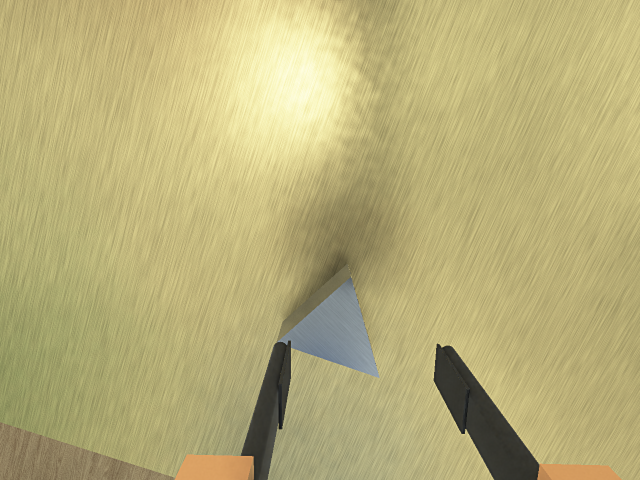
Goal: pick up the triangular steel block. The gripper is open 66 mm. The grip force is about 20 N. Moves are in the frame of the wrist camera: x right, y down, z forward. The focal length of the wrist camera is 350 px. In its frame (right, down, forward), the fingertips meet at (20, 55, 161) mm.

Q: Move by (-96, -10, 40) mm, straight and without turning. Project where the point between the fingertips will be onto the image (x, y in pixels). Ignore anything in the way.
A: (186, 318)

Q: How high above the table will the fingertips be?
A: 39 mm

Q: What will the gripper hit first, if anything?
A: Nothing

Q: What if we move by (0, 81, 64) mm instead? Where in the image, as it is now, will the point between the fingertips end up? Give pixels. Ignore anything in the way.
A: (350, 452)

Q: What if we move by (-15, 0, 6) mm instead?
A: (330, 356)

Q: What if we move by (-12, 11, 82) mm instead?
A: (330, 335)

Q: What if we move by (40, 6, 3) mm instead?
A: (446, 370)

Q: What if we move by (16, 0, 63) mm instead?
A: (375, 326)

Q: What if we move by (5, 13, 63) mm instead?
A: (358, 346)
